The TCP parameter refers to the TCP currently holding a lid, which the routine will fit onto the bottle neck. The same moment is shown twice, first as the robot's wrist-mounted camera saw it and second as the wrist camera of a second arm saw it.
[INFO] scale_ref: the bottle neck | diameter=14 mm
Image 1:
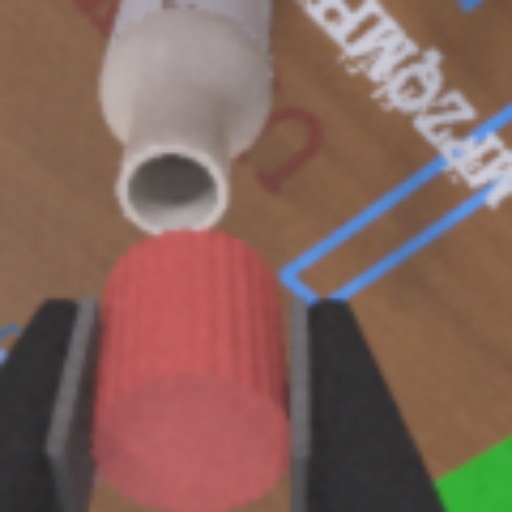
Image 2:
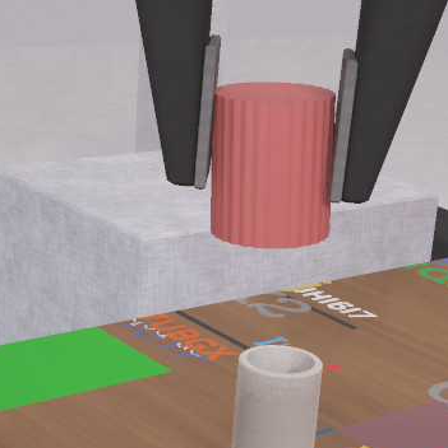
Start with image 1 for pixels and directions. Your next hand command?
Tilt the lid's rear end 3 degrees left, pivoting on its leading end. Move the lid 3.5 mm left and 1.0 mm away from the camera. Then push it straight on.

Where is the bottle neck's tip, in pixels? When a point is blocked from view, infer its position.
x=172, y=193

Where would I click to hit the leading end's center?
x=191, y=299

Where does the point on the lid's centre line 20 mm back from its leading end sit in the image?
x=192, y=431

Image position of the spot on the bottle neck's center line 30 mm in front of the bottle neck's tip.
x=153, y=351

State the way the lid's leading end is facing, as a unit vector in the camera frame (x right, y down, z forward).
[-0.05, -0.53, 0.85]

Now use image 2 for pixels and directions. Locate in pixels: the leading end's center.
x=270, y=231

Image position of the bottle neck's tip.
x=280, y=360

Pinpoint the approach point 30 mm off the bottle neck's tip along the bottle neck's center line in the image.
x=296, y=184

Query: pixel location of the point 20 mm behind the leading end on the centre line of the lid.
x=273, y=107

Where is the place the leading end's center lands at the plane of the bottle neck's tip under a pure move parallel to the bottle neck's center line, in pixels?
x=259, y=359

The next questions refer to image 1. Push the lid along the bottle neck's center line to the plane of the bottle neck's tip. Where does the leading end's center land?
x=201, y=189

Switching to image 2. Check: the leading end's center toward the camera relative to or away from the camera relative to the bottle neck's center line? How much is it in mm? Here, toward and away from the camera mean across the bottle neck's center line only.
Toward, 0.5 mm

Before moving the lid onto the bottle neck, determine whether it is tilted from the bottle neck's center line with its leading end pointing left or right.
Right

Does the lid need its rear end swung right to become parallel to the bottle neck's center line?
Yes
